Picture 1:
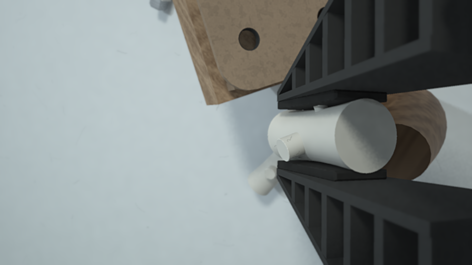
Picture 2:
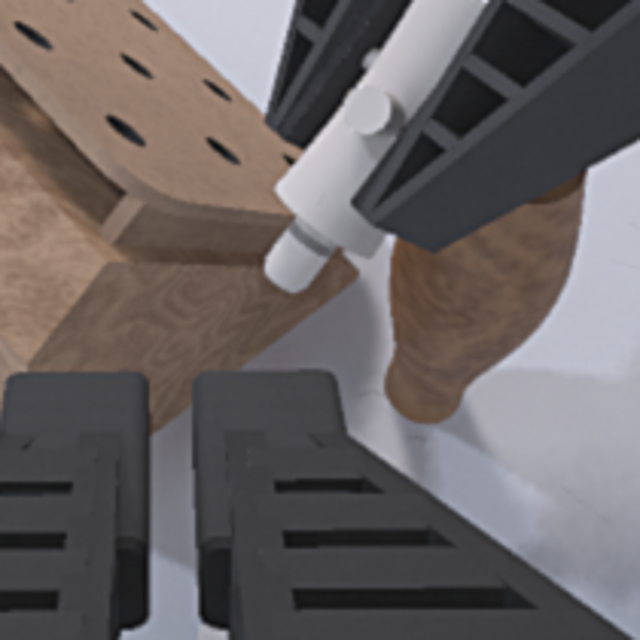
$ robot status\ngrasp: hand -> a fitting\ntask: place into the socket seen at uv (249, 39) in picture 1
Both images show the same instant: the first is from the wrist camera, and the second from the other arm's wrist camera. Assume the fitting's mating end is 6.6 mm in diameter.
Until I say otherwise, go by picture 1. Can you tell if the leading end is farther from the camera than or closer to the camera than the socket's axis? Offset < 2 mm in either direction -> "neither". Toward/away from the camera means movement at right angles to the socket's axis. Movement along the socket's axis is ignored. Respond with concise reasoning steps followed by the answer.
Picture 1: leading end at x=277, y=135, socket at x=249, y=39
Picture 2: leading end at x=280, y=280, socket at x=125, y=130
Let g be the gap along the axis, d the offset away from picture 1's camera, and s the offset downward in picture 1
s ≈ 33.2 mm
In picture 1 it looks -7.4 mm out along the axis: 0.4 g + 0.85 d - 0.34 s = -7.4
In picture 2 it looks -3.6 mm out along the axis: 0.96 g + 0.21 d - 0.17 s = -3.6
Solving: g = 1.3 mm, d = 4.0 mm
Answer: Farther
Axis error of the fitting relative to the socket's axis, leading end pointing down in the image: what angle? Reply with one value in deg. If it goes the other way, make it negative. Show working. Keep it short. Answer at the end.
Leading end at x=277, y=135
30 mm back along its center line: x=327, y=135
If it were straight, that would be at x=327, y=143
The difference has a component of 7.8 px up in the image
At about 3.85 px/mm, that's 7.8 / 3.85 = 2.0 mm
Its tail end leans asin(2.0 / 30) = 4° that way, so its leading end points down in the image
Answer: 4
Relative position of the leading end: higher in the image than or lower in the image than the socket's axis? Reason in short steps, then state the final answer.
Leading end at x=277, y=135, socket at x=249, y=39
Gap along the axis ≈ 1.0 mm
Pushed straight in, it lands at x=276, y=134
Its miss has a component of 98.7 px down in the image
Scale that way ≈ 2.97 px/mm
Offset = 98.7 / 2.97 = 33.2 mm
Answer: Lower
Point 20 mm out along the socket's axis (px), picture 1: x=274, y=23
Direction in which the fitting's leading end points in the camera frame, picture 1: [-0.30, 0.00, 0.95]
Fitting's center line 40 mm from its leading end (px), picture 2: x=461, y=36
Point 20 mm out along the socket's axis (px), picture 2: x=206, y=23
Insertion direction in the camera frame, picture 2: [-0.58, 0.77, 0.27]
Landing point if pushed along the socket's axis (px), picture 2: x=275, y=286
